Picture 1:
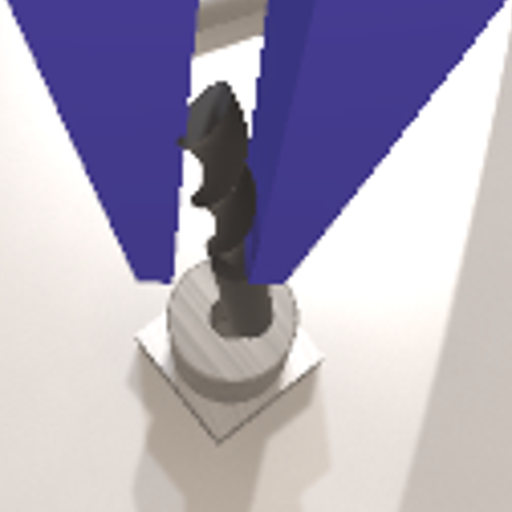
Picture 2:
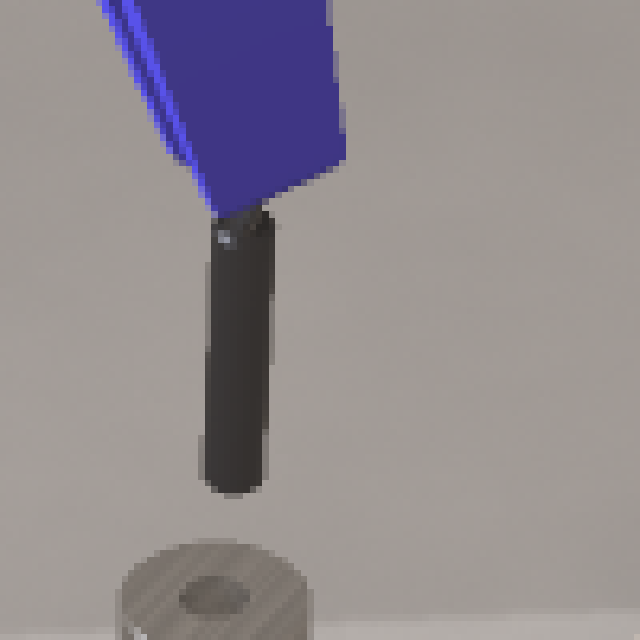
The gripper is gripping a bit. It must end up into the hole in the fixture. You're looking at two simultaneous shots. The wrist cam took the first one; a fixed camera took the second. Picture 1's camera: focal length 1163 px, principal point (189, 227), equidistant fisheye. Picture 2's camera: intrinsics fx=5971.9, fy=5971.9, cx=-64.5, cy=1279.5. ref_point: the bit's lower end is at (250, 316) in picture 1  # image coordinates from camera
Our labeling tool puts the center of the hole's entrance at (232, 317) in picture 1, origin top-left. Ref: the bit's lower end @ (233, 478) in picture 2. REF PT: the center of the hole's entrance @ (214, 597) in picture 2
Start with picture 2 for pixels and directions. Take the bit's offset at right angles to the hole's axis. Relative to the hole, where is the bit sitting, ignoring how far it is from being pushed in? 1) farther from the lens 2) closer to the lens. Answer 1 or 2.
1
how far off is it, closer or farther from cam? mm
farther, 2.8 mm
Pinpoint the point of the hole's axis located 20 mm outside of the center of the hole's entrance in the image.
(215, 426)
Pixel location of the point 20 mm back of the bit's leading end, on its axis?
(240, 313)
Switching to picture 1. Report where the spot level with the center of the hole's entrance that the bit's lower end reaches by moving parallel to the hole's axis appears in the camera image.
(247, 335)
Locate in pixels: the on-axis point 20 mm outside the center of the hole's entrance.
(236, 282)
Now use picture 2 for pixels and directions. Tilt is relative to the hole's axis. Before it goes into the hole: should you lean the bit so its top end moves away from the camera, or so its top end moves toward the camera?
away
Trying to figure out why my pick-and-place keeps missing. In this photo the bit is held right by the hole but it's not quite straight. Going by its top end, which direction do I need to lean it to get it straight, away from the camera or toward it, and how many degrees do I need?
Away from the camera, 5°
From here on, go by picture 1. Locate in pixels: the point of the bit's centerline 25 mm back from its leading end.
(239, 266)
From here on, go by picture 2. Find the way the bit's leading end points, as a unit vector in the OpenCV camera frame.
[0.01, 0.65, 0.76]
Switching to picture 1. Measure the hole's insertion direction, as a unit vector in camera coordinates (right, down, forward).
[0.01, 0.29, 0.96]
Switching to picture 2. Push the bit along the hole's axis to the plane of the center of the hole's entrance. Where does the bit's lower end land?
(232, 579)
